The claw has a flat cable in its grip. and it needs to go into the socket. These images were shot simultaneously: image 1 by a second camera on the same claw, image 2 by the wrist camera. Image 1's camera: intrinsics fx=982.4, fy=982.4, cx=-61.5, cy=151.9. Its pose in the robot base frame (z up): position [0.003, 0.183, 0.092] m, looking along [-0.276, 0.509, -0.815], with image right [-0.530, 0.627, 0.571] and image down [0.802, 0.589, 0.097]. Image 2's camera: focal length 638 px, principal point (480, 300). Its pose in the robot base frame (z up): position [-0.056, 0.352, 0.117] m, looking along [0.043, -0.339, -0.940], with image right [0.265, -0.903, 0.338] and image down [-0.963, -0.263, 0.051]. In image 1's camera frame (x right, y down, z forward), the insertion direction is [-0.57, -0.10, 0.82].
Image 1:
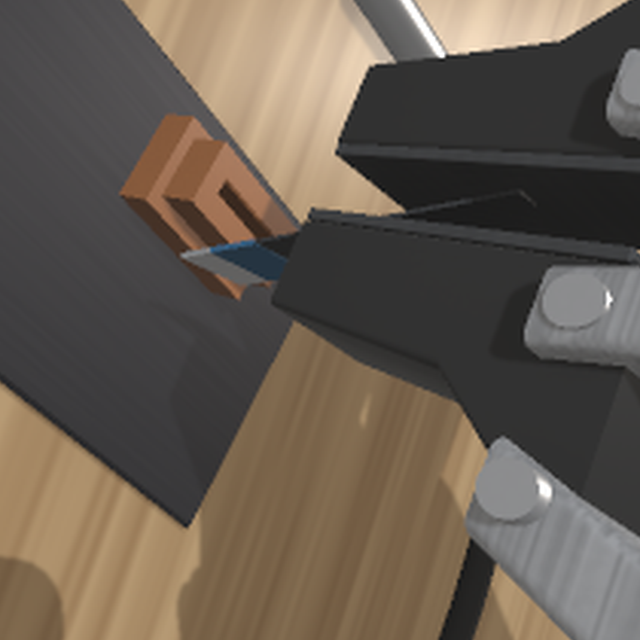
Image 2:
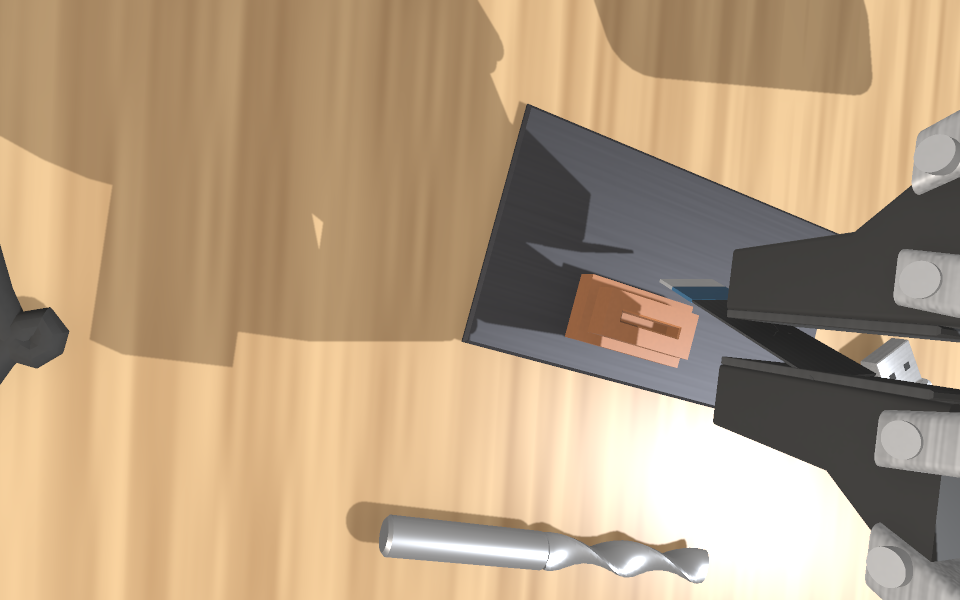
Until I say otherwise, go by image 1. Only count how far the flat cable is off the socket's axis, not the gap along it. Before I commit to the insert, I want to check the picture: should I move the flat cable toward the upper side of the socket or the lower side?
Move it toward the upper side in the picture.
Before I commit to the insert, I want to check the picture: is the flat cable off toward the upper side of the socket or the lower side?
It's off toward the lower side in the picture.
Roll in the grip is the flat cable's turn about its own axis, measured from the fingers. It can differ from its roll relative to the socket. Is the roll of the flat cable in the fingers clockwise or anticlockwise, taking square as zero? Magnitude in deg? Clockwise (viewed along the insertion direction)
Anticlockwise, 8°
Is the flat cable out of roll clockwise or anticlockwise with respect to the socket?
Anticlockwise
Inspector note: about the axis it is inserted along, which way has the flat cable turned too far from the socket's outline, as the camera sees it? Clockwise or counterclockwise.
counterclockwise
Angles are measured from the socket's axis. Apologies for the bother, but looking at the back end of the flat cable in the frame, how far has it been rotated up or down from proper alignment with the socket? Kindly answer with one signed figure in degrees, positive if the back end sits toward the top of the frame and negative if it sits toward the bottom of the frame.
+20°
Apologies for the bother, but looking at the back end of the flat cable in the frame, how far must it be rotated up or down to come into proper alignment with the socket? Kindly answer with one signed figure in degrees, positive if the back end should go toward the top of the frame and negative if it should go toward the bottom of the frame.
-20°
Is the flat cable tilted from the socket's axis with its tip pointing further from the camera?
No
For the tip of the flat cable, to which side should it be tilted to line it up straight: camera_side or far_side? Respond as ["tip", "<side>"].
["tip", "far_side"]
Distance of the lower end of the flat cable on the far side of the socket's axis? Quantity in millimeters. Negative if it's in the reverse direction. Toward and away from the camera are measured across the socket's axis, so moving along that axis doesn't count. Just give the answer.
-7.6
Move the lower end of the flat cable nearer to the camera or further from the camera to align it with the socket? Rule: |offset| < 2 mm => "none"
Further
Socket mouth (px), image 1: (247, 217)
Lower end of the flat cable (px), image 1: (212, 269)
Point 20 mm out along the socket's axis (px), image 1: (393, 243)
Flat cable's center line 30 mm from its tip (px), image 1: (463, 226)
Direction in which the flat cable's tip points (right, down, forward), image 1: [-0.64, 0.23, 0.73]
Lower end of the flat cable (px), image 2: (686, 280)
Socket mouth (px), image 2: (651, 324)
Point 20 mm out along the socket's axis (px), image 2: (723, 335)
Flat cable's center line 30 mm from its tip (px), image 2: (804, 351)
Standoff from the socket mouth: 2.1 mm
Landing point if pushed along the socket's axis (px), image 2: (679, 280)
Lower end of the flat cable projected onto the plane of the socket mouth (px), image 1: (198, 266)
